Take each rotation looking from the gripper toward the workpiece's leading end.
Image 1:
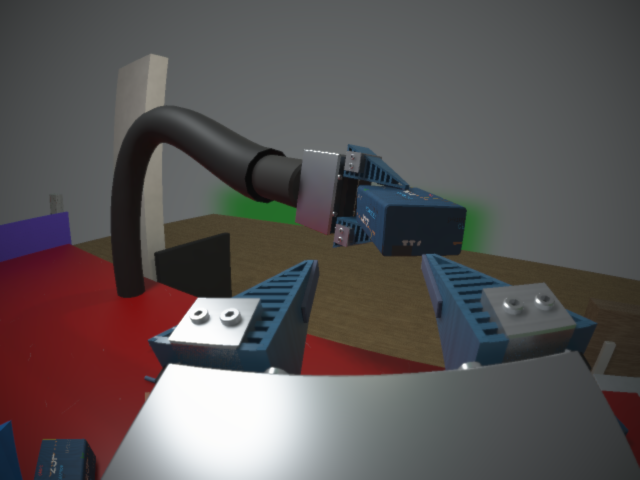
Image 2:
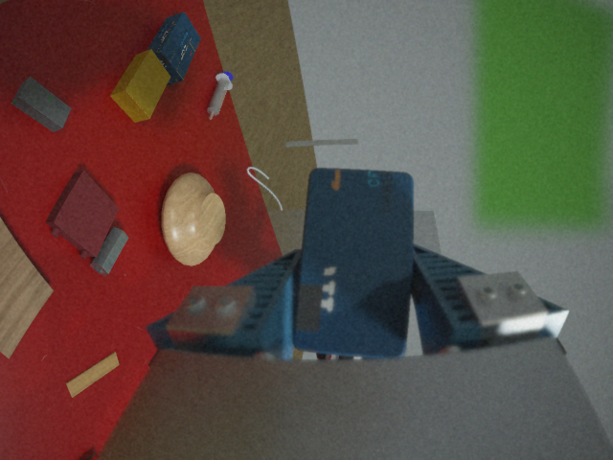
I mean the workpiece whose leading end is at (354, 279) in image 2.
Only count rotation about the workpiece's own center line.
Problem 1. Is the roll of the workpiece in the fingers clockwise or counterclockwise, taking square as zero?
Clockwise
